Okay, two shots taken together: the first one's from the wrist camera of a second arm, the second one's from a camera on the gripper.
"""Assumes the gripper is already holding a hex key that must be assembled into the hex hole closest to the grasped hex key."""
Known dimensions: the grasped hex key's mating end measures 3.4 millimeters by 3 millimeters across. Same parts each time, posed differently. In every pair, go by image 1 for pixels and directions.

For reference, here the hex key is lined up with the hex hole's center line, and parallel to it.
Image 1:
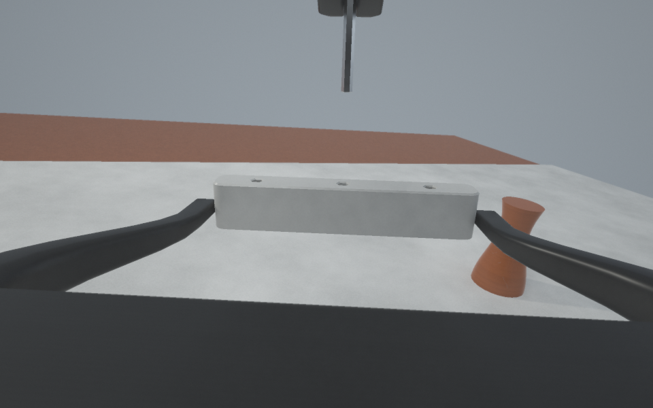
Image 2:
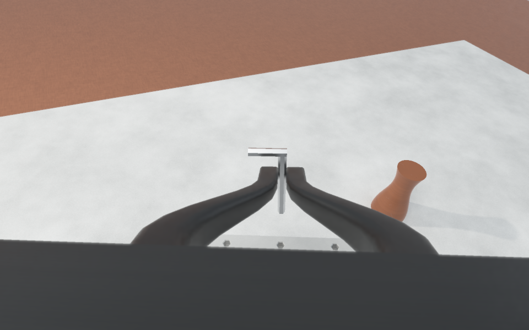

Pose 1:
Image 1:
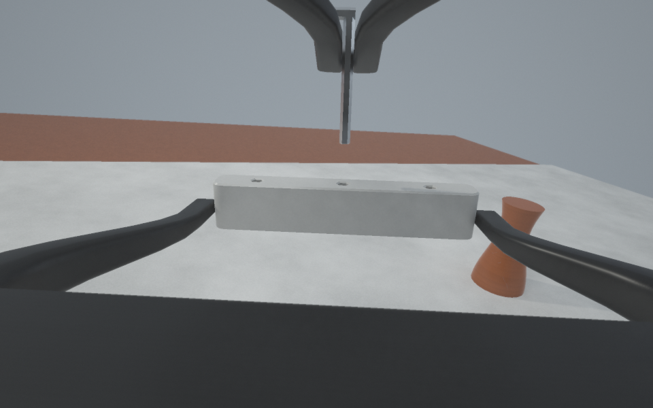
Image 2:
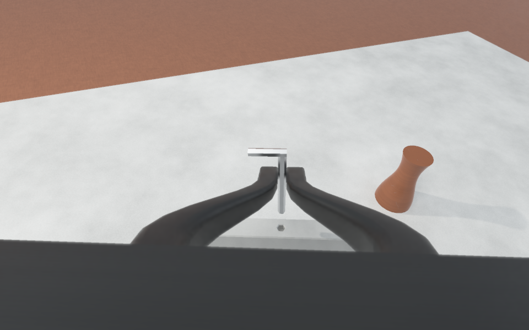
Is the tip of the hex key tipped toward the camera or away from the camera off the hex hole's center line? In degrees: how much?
0°
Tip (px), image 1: [344, 143]
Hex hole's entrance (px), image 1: [342, 183]
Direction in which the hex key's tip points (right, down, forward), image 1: [-0.02, 0.94, 0.35]
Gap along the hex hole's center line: 13.5 mm
